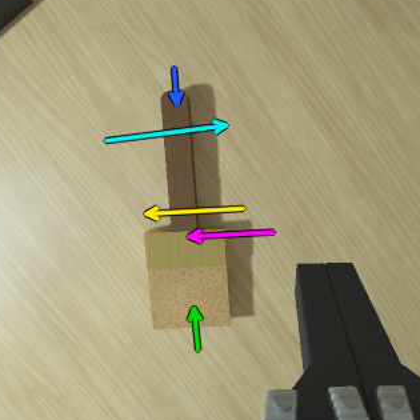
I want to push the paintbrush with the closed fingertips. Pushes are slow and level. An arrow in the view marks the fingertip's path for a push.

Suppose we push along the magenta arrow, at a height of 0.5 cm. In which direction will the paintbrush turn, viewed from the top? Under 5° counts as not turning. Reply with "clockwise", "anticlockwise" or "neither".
neither
